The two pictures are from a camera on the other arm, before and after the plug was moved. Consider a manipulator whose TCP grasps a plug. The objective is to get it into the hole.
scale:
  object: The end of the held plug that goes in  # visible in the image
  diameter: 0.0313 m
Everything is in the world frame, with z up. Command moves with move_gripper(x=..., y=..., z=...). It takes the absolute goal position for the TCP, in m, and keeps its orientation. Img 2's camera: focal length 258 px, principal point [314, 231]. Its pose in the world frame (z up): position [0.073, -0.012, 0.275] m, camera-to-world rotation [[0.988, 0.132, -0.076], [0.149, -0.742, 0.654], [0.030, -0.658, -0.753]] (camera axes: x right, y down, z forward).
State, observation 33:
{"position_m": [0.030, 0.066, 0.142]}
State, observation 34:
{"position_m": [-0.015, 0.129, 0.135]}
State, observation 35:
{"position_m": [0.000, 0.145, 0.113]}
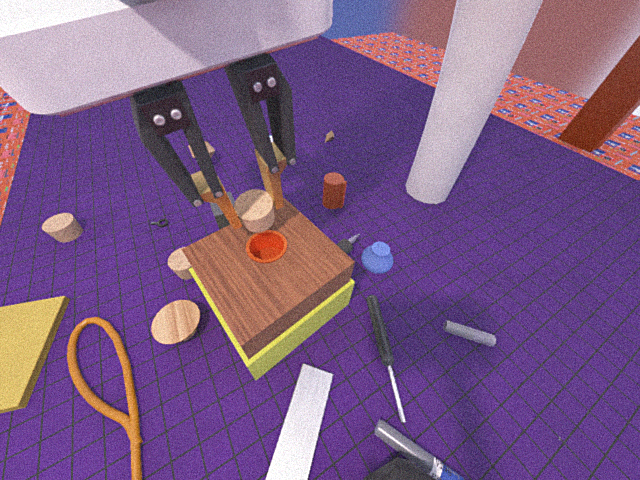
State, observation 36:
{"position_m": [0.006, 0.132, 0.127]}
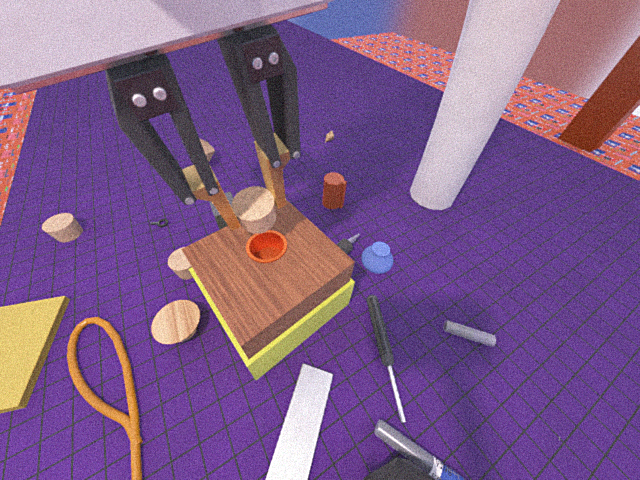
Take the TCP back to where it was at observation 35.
move_gripper(x=0.000, y=0.145, z=0.113)
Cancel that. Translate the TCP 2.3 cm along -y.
move_gripper(x=0.006, y=0.109, z=0.127)
